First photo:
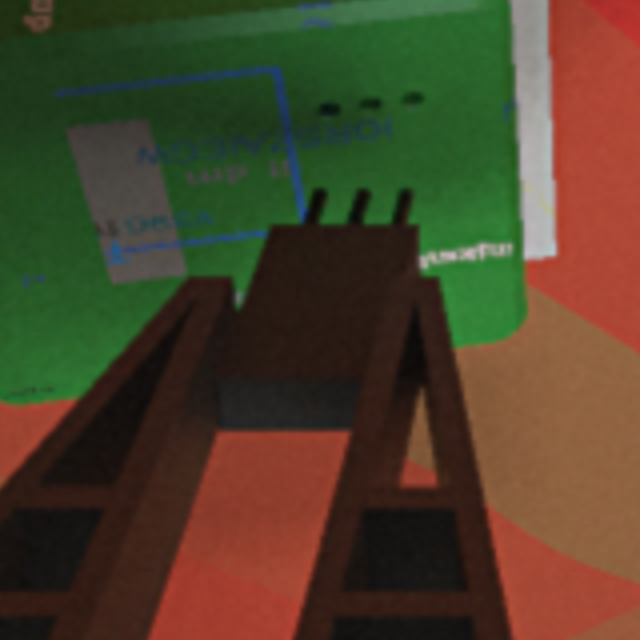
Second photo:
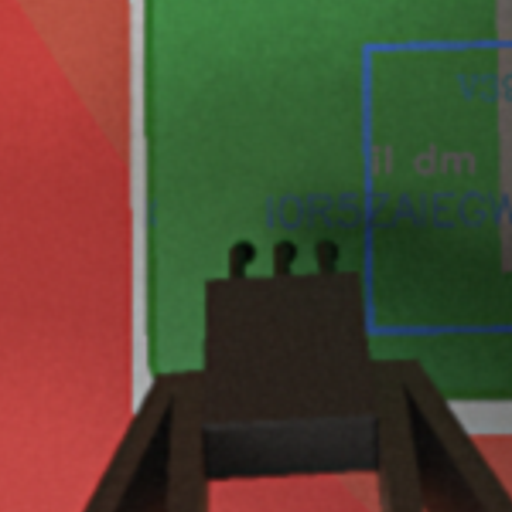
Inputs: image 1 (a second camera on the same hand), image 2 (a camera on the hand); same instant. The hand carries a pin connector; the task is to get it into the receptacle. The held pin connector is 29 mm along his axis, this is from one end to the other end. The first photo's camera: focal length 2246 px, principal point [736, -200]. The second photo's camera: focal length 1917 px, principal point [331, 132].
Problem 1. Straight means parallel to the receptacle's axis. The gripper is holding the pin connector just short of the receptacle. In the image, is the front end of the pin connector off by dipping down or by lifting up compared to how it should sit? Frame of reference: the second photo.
up
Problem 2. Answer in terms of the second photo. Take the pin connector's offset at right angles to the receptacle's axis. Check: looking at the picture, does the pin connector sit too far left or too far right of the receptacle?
Too far right
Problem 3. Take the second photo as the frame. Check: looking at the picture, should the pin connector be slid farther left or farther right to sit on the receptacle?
Farther left
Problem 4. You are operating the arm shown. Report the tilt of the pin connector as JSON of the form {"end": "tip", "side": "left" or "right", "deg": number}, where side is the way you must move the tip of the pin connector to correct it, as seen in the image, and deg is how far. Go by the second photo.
{"end": "tip", "side": "right", "deg": 10}
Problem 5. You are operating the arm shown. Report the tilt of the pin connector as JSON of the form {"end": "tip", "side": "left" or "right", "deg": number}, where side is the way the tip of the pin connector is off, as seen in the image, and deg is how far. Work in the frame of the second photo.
{"end": "tip", "side": "left", "deg": 10}
